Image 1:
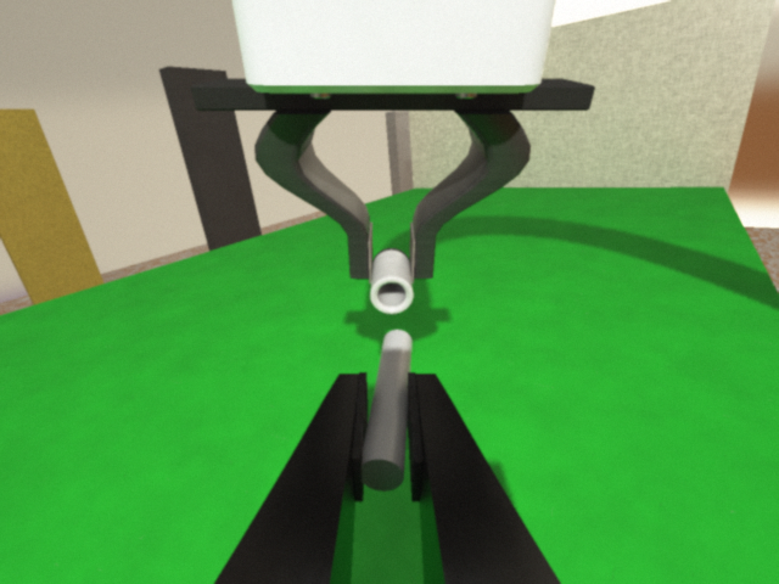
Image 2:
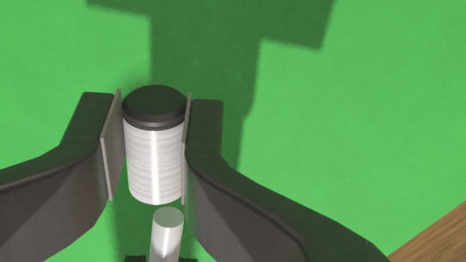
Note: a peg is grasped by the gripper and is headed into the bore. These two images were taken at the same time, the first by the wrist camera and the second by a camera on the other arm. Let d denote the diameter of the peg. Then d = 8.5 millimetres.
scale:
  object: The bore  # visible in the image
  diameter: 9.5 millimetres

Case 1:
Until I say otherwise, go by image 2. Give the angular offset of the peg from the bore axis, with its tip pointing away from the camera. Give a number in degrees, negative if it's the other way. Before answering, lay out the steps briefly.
Tip at (168, 217)
10 mm back along its center line: (165, 243)
If it were straight, that would be at (169, 240)
The difference has a component of 2.0 px closer to the camera
At about 2.76 px/mm, that's 2.0 / 2.76 = 0.7 mm
Its back end leans asin(0.7 / 10) = 4° that way, so its tip points farther from the camera
Answer: +4

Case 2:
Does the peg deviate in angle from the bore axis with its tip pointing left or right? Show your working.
Tip at (168, 217)
10 mm back along its center line: (165, 243)
If it were straight, that would be at (169, 240)
The difference has a component of 3.6 px left
At about 3.53 px/mm, that's 3.6 / 3.53 = 1.0 mm
Its back end leans asin(1.0 / 10) = 6° that way, so its tip points right
Answer: Right

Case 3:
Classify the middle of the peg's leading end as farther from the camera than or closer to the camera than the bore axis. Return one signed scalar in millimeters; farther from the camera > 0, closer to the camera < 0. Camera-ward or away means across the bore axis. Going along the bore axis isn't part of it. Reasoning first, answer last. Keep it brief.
Image 2: tip at (168, 217), bore at (158, 184)
Image 1: tip at (397, 342), bore at (391, 296)
Let g be the gap along the axis, d the offset away from image 2's camera, and s the offset to the right in image 2
s ≈ 2.4 mm
In image 2 it looks 8.9 mm out along the axis: 0.73 g - 0.69 d + 0.01 s = 8.9
In image 1 it looks 13.5 mm out along the axis: 0.51 g + 0.85 d + 0.14 s = 13.5
Solving: g = 17.1 mm, d = 5.2 mm
Answer: +5.2

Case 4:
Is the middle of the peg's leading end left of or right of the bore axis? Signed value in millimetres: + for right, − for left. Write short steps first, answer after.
Tip at (168, 217), bore at (158, 184)
Gap along the axis ≈ 17.2 mm
Pushed straight in, it lands at (167, 170)
Its miss has a component of 10.0 px right
Scale that way ≈ 4.1 px/mm
Offset = 10.0 / 4.1 = 2.4 mm
Answer: +2.4
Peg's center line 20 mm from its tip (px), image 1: (392, 385)
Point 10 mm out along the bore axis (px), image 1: (392, 313)
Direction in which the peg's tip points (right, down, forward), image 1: [0.09, -0.43, 0.90]
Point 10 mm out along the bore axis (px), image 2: (159, 213)
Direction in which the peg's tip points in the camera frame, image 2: [0.16, -0.84, -0.52]
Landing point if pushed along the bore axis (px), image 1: (396, 310)

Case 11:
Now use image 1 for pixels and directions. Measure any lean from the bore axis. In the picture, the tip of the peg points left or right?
right

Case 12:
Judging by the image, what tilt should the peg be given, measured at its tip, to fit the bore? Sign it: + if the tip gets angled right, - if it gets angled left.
-5°

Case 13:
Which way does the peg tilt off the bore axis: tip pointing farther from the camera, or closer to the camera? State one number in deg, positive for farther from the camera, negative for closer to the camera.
+5

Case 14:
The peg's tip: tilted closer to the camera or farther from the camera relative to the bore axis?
Farther
